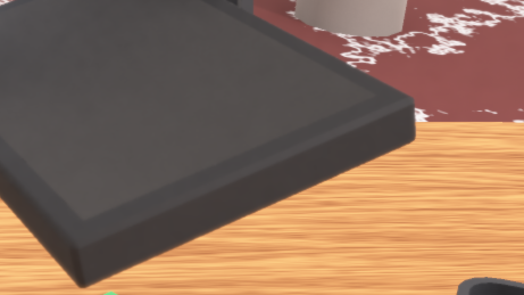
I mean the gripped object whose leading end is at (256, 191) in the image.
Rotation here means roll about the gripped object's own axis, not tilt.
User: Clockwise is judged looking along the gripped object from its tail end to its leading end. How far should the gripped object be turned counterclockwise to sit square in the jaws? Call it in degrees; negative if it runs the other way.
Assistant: 16
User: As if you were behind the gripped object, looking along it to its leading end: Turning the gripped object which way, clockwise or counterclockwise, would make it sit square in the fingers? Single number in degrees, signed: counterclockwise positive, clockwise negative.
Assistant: 16
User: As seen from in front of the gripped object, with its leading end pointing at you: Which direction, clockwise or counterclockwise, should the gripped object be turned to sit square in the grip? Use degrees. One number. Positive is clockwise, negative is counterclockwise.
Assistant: 16
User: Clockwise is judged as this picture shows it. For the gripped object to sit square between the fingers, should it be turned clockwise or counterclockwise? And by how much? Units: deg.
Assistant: 16° clockwise
